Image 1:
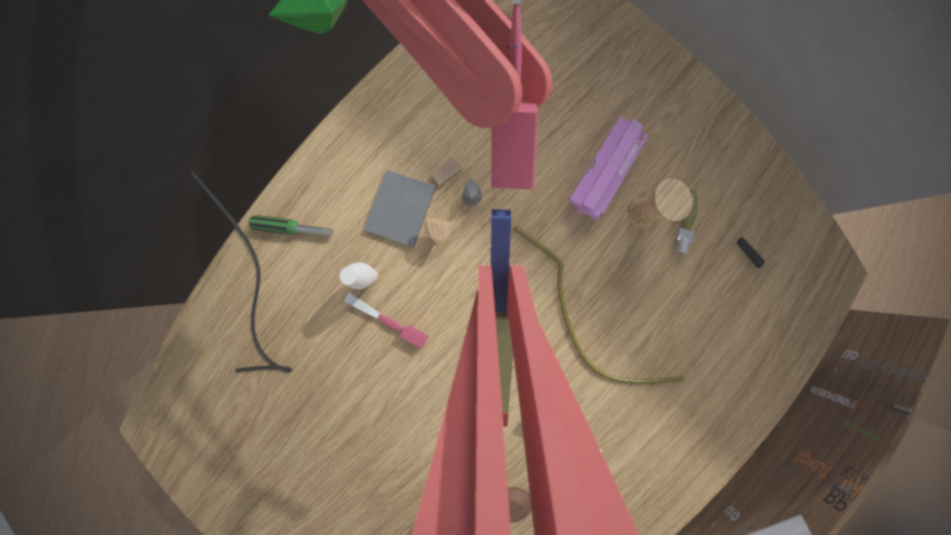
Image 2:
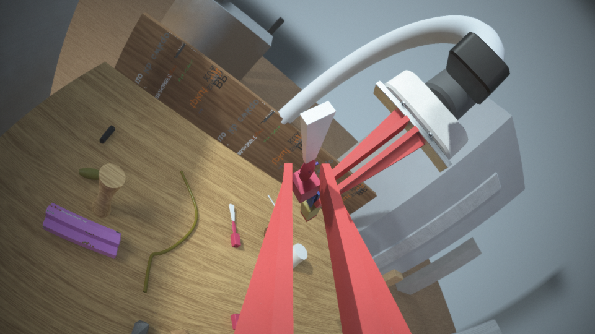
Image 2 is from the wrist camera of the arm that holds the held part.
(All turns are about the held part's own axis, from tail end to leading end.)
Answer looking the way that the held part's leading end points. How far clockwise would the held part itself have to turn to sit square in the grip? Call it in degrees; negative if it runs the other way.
+29

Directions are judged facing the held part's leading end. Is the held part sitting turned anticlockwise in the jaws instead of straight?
no

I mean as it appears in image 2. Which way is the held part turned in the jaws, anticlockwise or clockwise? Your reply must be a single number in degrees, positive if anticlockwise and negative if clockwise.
+29

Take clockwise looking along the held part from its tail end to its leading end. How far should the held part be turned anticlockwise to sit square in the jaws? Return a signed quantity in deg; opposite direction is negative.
-29
